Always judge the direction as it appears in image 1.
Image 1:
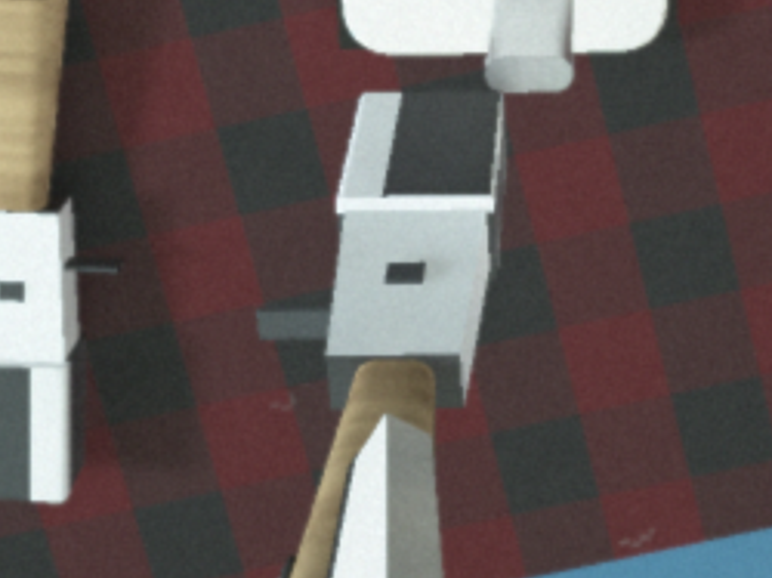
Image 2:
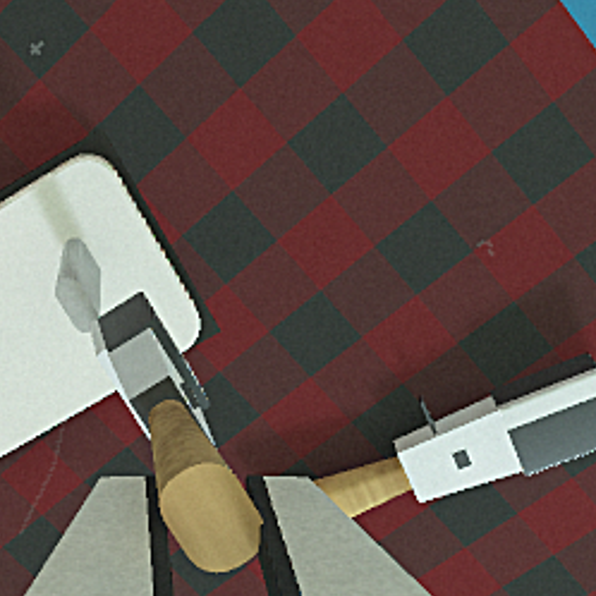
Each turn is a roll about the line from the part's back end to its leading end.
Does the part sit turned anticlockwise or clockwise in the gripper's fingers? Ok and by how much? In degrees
Anticlockwise, 32°
